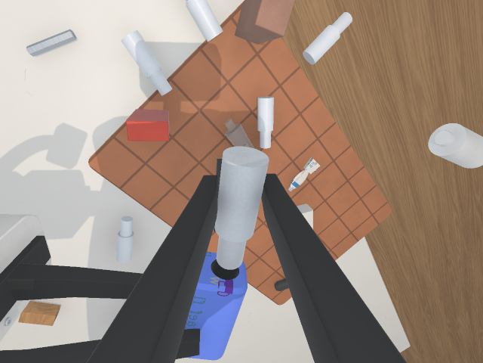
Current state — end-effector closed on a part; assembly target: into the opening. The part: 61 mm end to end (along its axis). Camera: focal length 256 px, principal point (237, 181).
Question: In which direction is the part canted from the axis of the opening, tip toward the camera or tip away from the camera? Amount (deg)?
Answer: 7° away
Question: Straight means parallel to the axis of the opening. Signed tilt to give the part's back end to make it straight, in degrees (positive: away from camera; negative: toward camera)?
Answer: +7°
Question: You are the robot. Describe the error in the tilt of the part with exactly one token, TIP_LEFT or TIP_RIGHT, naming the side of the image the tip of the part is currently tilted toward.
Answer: TIP_RIGHT
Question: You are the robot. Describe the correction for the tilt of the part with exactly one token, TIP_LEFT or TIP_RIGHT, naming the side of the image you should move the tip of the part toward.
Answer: TIP_LEFT
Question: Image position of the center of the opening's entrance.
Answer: (225, 268)
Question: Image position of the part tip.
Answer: (229, 259)
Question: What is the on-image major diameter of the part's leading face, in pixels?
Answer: 25
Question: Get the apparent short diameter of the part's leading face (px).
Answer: 19
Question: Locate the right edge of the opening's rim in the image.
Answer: (237, 272)
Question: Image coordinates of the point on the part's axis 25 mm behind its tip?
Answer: (235, 223)
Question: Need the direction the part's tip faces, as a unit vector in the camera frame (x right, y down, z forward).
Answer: [-0.13, 0.85, 0.51]
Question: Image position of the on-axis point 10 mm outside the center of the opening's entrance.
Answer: (229, 254)
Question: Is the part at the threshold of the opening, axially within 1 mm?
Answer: No
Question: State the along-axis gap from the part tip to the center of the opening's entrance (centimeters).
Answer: 0.7
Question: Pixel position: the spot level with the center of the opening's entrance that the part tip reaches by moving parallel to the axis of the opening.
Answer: (226, 269)
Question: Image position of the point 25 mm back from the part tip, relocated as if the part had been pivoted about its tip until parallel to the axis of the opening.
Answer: (240, 221)
